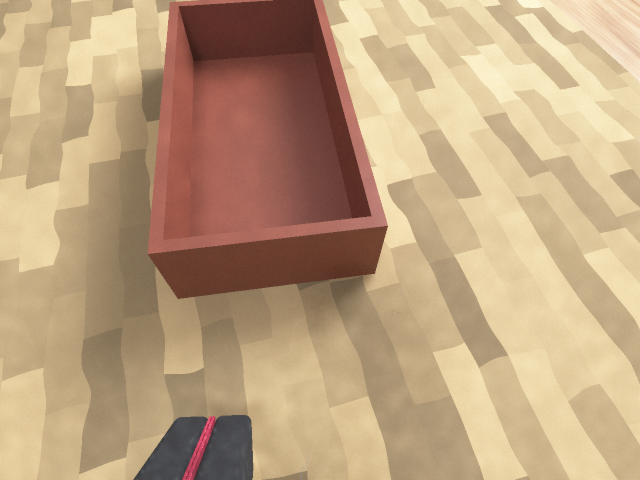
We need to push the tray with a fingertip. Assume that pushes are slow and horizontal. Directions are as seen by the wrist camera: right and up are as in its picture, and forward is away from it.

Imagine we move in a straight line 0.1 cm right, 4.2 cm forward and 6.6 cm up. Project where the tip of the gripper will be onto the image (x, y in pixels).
[248, 203]

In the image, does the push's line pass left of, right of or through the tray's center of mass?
Through it

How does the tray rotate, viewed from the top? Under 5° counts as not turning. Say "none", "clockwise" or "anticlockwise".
none
